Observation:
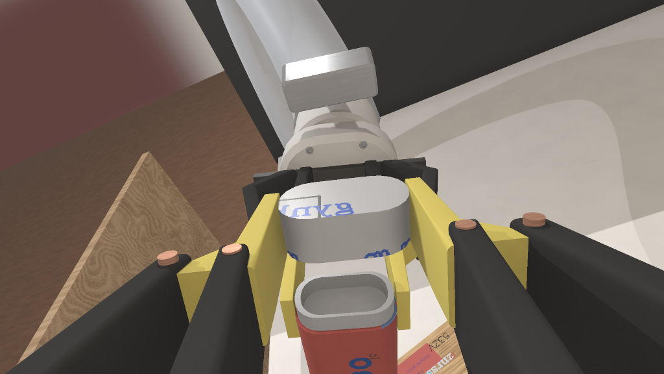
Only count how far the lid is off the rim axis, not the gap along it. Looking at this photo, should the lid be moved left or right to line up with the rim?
It should be moved left.

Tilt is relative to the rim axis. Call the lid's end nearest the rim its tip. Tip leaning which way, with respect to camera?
Toward the camera.
